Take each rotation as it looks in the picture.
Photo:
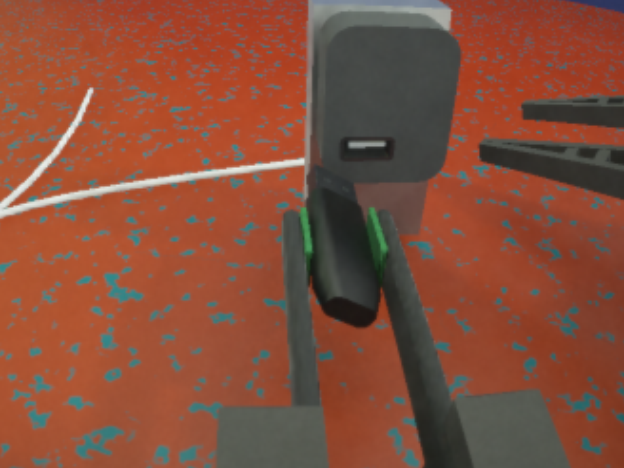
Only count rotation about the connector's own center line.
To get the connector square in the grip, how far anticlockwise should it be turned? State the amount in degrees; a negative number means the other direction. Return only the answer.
28
